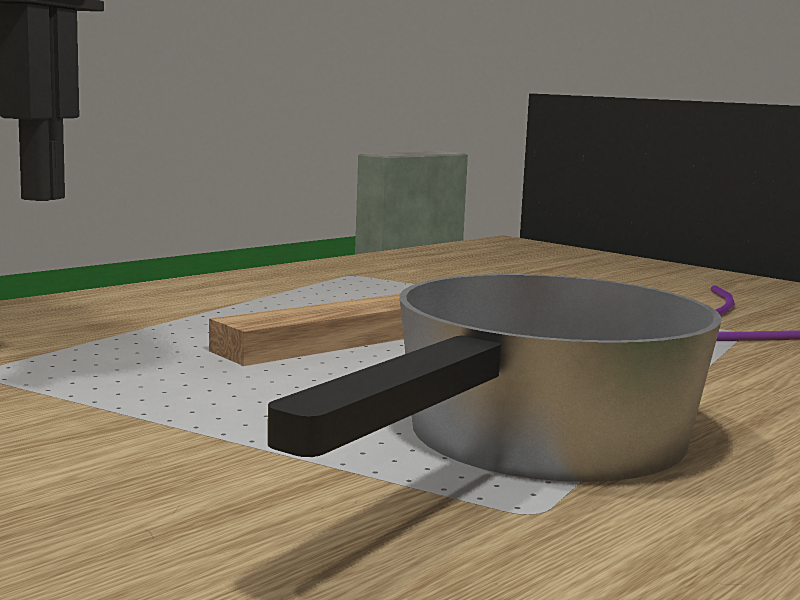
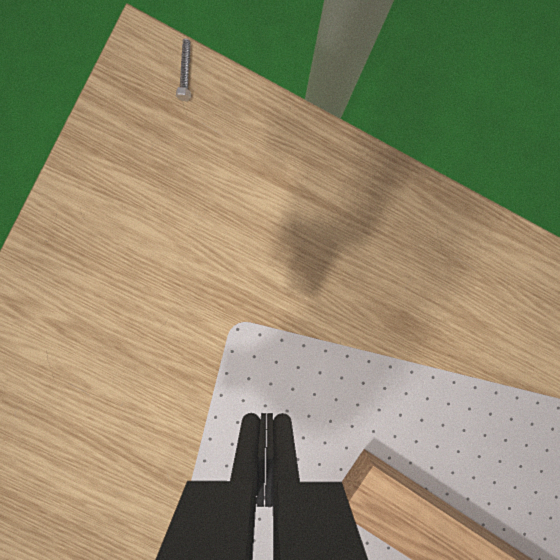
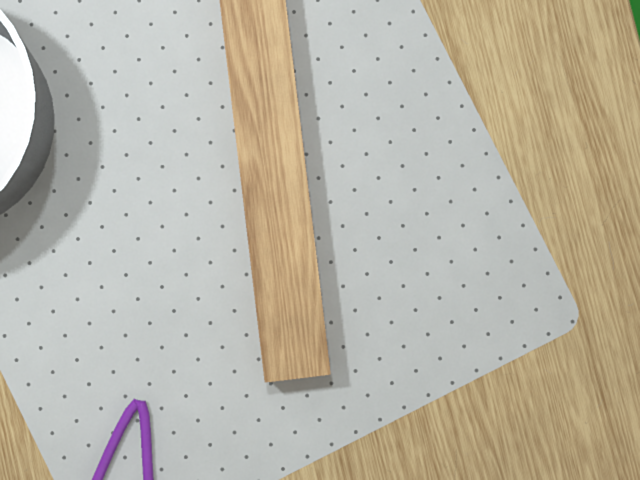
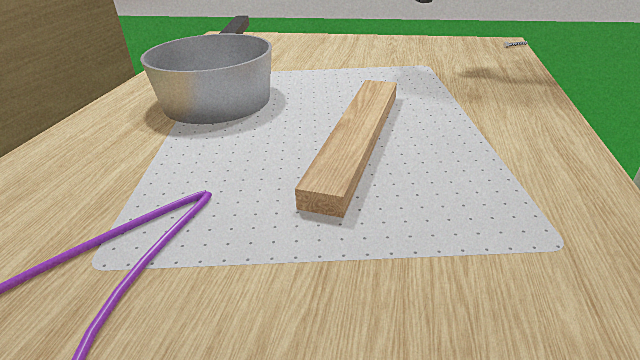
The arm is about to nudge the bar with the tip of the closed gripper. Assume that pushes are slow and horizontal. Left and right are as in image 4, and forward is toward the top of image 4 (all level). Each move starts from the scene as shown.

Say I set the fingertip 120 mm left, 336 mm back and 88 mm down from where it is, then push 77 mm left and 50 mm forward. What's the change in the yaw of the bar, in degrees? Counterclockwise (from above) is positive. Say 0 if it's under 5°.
-28

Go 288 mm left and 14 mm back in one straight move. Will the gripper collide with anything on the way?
No

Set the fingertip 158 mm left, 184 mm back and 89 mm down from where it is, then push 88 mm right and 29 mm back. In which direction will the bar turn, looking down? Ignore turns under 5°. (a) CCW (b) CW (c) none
a

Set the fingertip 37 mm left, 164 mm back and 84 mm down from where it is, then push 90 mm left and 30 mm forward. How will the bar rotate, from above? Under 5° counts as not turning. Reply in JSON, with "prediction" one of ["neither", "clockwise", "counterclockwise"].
{"prediction": "counterclockwise"}

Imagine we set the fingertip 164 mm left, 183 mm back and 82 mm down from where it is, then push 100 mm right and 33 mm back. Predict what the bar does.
It slides, and turns counterclockwise by about 30° (seen from above).

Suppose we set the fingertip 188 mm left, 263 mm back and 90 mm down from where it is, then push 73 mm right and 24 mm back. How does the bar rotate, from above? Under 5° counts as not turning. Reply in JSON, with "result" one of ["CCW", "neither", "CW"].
{"result": "CCW"}

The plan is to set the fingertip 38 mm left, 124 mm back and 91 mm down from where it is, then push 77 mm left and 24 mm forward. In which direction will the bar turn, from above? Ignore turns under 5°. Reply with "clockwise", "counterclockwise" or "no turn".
counterclockwise

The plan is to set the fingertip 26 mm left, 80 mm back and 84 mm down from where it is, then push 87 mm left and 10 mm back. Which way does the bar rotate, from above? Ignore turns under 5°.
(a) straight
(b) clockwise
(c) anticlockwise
c
